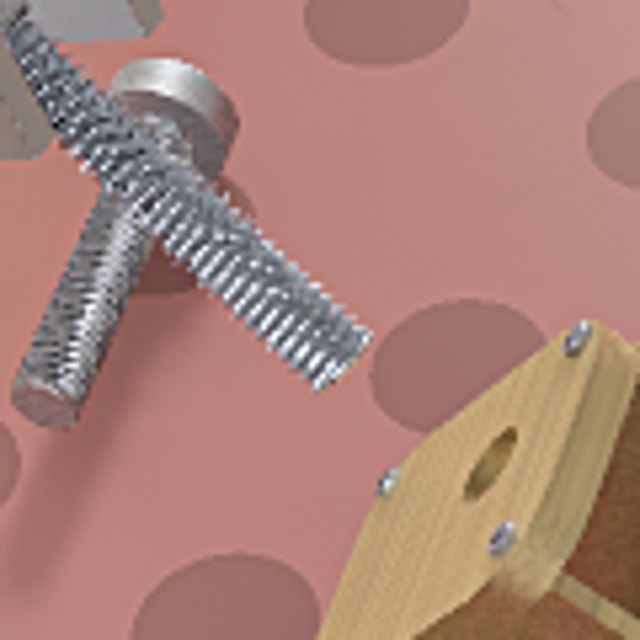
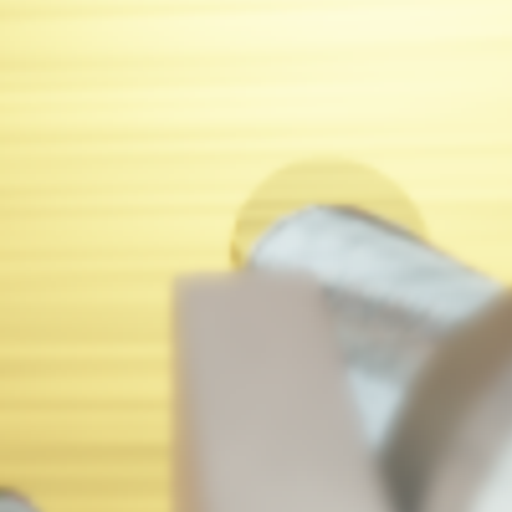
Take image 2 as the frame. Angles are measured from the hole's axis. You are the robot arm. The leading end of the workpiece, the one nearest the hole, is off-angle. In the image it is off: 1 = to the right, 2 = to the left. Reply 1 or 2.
2

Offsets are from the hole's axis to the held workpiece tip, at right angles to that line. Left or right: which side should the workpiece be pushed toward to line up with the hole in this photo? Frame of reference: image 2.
left

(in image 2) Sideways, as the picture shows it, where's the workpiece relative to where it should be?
Too far right
